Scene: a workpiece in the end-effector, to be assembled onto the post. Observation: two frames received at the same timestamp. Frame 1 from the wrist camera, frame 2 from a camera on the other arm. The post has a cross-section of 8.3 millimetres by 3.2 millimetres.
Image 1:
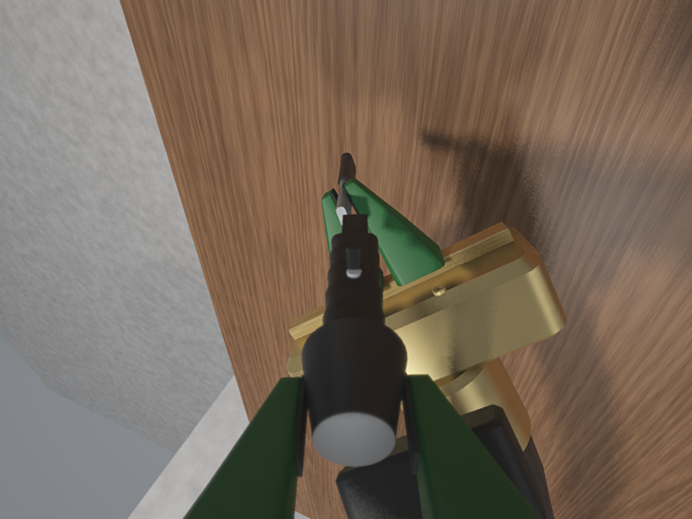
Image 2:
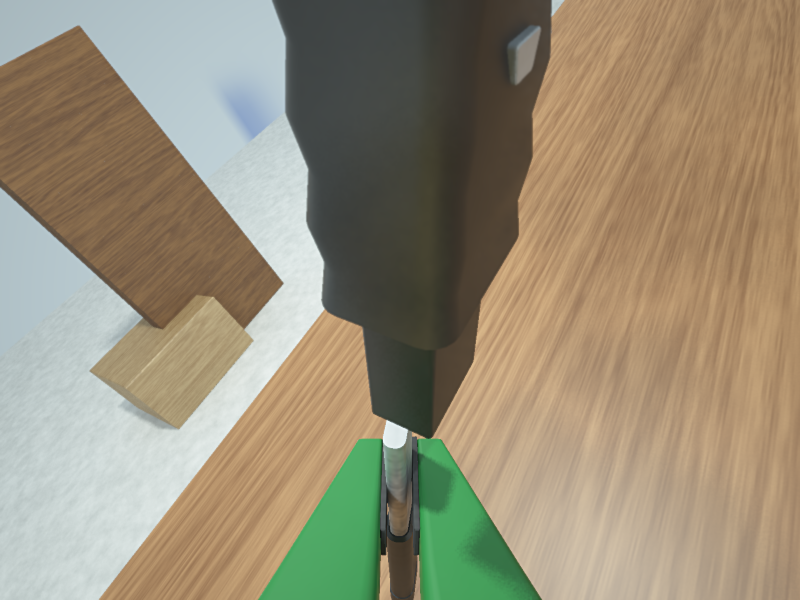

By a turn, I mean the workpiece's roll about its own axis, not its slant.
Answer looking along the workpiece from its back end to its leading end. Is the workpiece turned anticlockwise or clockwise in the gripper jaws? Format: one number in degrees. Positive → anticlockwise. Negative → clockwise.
0
